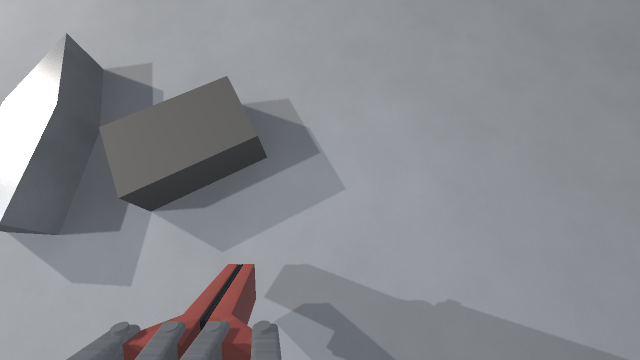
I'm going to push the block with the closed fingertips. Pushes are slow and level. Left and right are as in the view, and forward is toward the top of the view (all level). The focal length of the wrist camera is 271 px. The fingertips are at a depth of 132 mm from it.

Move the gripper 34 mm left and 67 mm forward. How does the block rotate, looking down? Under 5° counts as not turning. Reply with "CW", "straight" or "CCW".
straight

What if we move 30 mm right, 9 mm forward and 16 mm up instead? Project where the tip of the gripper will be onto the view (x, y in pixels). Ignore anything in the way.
[302, 259]

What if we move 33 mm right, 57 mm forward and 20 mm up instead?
[310, 158]

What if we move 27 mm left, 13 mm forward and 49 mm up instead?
[127, 241]
